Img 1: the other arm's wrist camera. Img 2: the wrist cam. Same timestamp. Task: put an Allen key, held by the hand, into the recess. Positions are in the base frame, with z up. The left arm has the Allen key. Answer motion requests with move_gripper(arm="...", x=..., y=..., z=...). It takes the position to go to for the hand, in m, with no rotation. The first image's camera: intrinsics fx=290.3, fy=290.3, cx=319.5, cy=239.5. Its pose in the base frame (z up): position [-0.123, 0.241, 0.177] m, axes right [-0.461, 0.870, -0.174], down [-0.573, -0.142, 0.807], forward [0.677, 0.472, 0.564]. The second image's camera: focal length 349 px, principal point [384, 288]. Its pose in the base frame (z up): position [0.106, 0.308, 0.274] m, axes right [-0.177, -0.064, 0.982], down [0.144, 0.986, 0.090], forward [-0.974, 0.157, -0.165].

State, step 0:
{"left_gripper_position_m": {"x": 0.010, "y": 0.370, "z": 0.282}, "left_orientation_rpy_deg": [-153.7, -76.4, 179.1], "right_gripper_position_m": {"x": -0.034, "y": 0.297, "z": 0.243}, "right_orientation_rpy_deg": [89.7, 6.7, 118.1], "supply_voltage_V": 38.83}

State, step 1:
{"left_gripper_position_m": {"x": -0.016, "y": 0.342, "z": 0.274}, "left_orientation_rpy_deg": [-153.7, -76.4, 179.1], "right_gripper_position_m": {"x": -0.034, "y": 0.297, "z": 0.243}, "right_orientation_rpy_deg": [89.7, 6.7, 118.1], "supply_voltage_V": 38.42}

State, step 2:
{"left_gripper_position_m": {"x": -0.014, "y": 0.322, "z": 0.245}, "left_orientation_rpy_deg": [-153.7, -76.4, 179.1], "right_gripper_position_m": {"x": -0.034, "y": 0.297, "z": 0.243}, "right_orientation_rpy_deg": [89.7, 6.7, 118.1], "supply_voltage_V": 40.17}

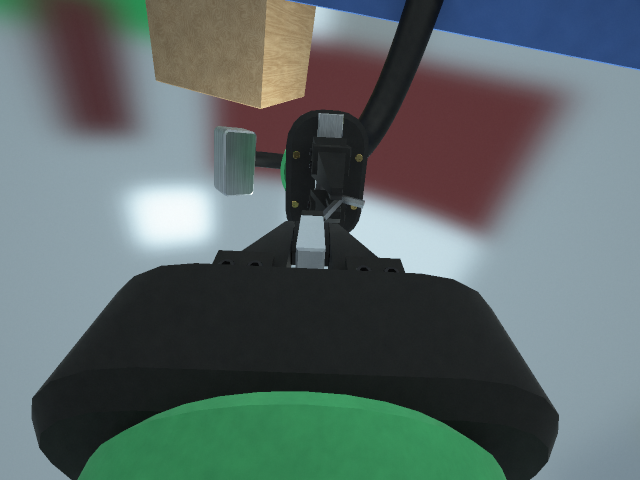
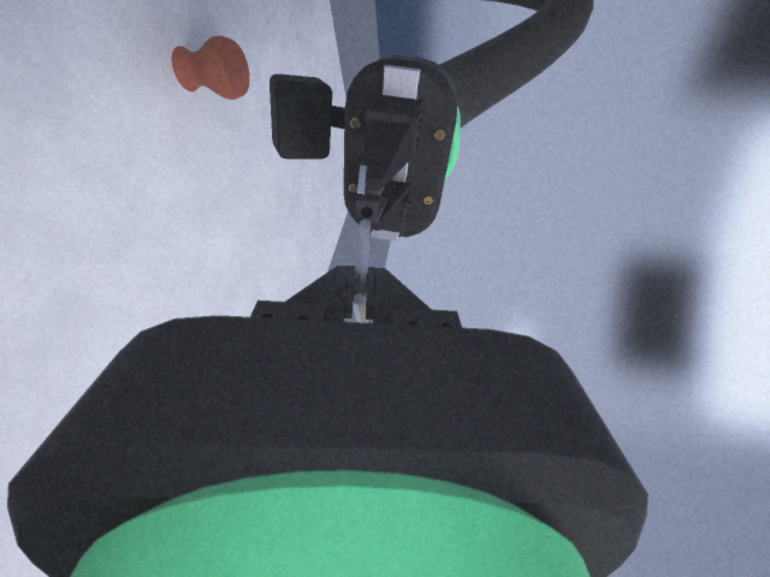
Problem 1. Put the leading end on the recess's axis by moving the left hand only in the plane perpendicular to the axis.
move_gripper(arm="left", x=-0.012, y=0.318, z=0.246)
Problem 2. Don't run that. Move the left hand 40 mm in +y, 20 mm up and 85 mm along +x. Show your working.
Now at {"x": -0.014, "y": 0.322, "z": 0.245}
Move by {"x": 0.085, "y": 0.040, "z": 0.020}
x: -0.014 + 0.085 = 0.071
y: 0.322 + 0.040 = 0.362
z: 0.245 + 0.020 = 0.265
Answer: move_gripper(arm="left", x=0.071, y=0.362, z=0.265)
